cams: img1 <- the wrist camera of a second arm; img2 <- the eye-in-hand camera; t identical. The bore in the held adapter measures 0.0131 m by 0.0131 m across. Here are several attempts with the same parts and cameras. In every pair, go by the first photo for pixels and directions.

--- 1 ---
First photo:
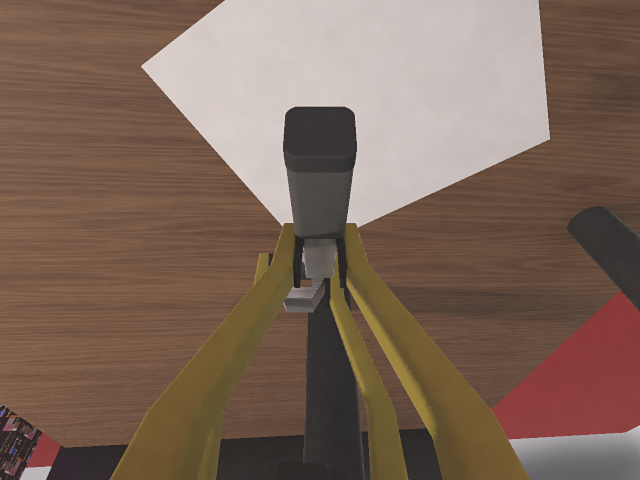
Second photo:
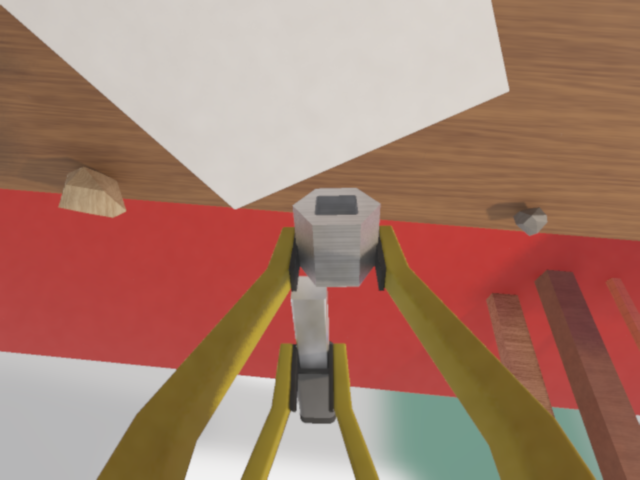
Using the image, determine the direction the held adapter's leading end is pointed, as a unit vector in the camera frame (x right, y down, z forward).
[0.00, -0.48, -0.88]

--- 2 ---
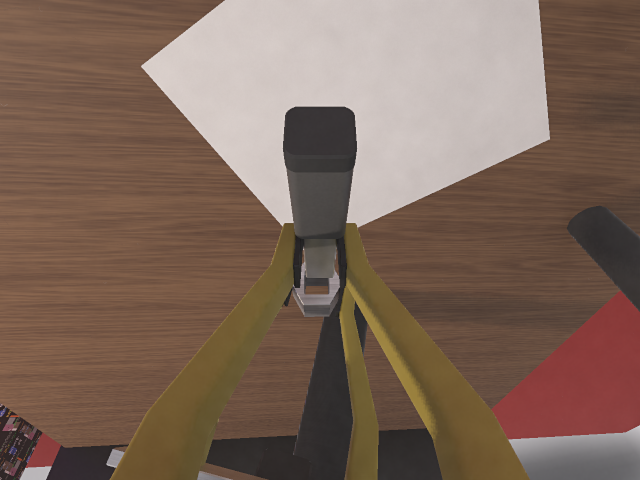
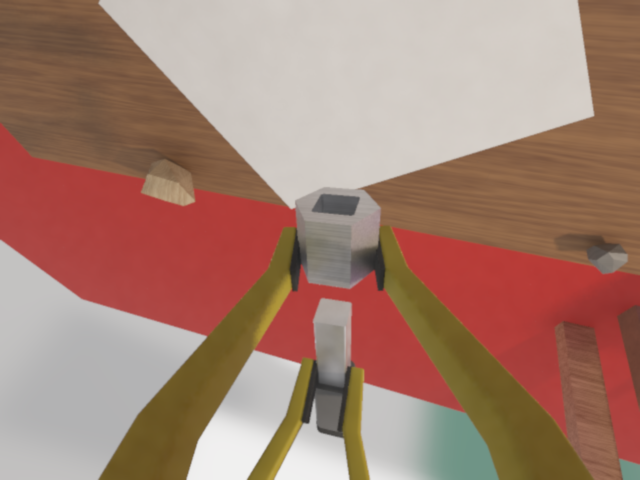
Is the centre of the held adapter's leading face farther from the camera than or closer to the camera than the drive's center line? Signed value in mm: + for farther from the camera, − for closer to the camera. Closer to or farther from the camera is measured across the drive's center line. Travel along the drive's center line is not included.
0.7
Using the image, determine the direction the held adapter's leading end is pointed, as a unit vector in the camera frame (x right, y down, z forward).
[0.01, -0.46, -0.89]
